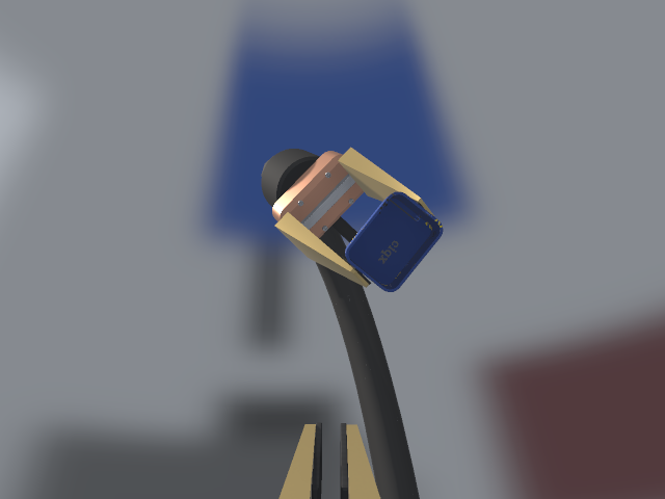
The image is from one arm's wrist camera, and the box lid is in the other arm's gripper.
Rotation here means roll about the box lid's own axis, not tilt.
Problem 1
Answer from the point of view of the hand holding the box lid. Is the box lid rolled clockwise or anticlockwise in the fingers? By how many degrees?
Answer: 6 degrees clockwise
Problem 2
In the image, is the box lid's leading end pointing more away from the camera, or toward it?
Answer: toward
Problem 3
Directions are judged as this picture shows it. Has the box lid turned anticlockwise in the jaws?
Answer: yes
